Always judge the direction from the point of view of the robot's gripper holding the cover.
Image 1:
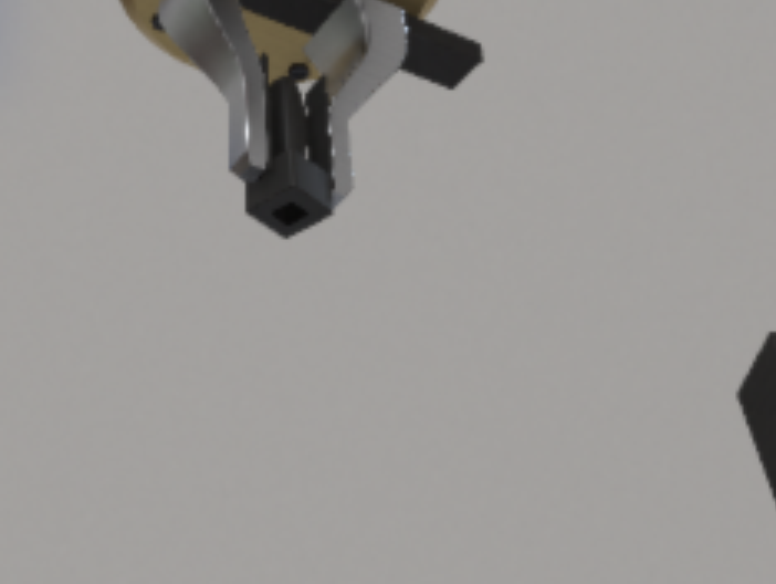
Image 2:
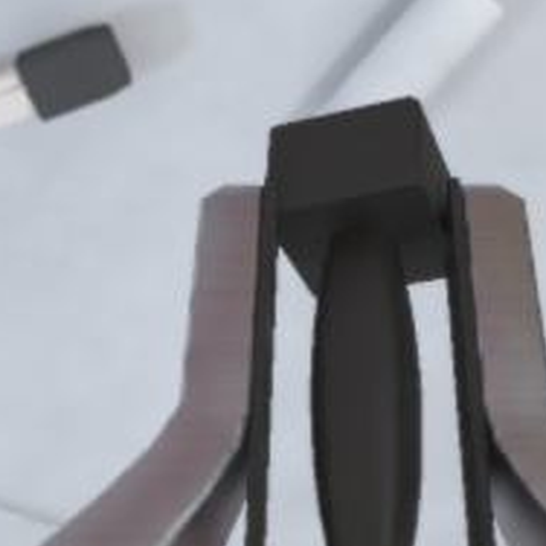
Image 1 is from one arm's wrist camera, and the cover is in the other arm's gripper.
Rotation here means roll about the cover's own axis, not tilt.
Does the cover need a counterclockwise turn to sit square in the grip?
no

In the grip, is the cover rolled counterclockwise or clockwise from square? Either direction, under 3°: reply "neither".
counterclockwise
